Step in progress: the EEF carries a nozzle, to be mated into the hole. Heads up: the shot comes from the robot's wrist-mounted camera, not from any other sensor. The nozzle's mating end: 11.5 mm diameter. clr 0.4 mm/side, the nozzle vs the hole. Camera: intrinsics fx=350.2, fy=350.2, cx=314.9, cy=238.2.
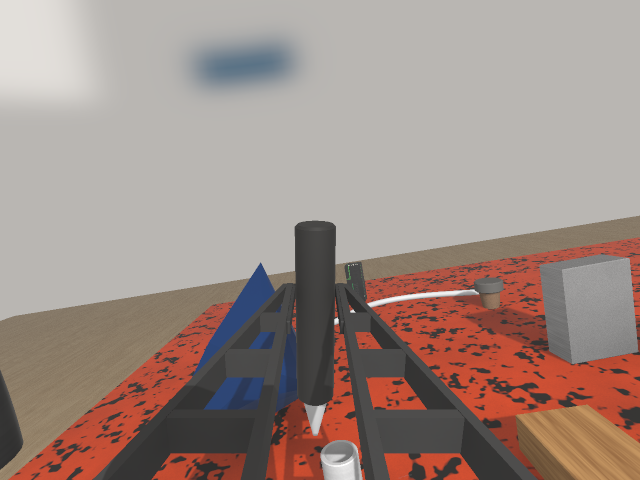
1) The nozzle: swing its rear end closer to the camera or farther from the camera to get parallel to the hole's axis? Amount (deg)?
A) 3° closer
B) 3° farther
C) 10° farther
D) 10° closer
C

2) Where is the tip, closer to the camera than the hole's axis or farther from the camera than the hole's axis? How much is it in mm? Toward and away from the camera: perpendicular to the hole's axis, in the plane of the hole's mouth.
Farther, 10.0 mm
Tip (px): (315, 434)
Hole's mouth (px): (338, 451)
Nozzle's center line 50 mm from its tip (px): (315, 331)
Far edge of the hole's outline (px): (336, 442)
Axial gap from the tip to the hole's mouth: 3.2 mm
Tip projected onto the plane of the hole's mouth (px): (316, 440)
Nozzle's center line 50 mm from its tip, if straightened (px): (296, 325)
